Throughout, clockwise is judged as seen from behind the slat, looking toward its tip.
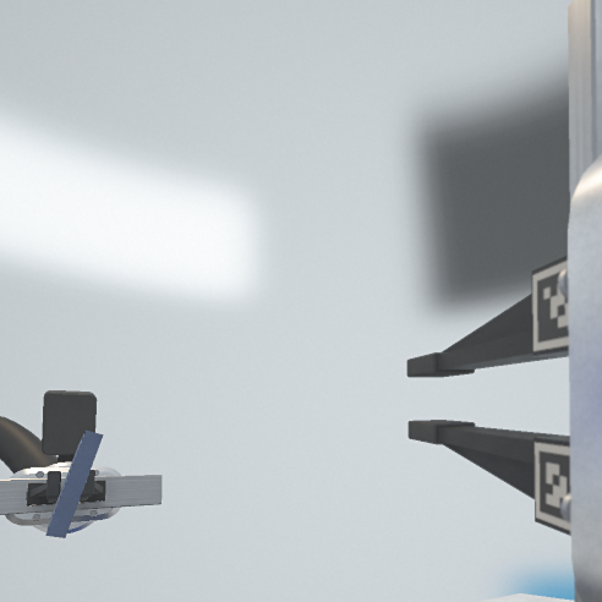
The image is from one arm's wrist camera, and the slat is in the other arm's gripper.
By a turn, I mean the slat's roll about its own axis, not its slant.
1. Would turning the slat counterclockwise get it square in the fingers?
No
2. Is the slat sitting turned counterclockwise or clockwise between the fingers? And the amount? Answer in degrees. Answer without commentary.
Counterclockwise, 15°
